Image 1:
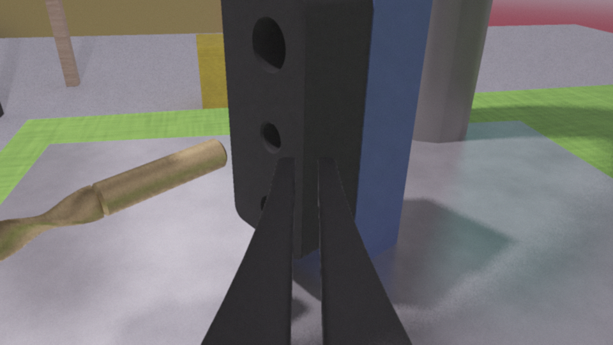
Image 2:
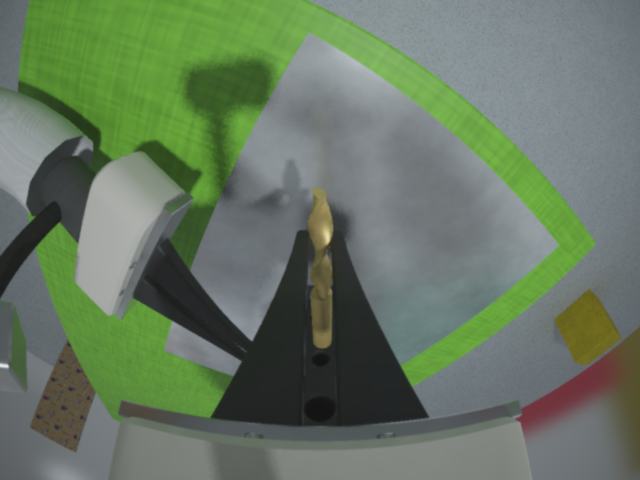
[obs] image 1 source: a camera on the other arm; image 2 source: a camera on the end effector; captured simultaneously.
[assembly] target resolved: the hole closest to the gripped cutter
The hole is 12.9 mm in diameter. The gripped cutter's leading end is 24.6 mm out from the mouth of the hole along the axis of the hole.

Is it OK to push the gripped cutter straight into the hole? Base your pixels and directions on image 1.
No. Swing the gripped cutter's back end 4° toward the top of the picture, pivoting on its leading end. Shift the gripped cutter 0.7 mm toward the bottom of the picture and 1.2 mm toward the viewer. Then guide it straight in.
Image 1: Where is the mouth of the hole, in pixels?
(270, 137)
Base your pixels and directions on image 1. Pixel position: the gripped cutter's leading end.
(220, 151)
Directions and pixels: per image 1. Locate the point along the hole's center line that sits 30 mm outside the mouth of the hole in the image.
(210, 156)
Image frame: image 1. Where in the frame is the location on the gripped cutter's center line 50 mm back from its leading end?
(97, 201)
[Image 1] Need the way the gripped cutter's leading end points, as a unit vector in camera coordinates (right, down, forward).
[0.74, -0.37, 0.57]
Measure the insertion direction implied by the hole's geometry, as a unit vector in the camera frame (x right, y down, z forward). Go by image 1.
[0.74, -0.31, 0.60]
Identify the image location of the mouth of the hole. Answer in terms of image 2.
(320, 358)
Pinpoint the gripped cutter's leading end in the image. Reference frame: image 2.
(322, 341)
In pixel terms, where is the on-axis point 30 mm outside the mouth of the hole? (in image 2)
(320, 337)
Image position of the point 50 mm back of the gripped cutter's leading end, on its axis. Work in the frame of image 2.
(321, 291)
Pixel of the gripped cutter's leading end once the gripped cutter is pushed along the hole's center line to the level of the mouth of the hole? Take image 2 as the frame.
(322, 358)
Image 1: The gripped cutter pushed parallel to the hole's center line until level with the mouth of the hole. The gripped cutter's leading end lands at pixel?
(268, 136)
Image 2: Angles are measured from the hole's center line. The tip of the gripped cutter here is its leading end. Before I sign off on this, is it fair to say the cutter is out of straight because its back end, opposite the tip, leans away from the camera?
Yes
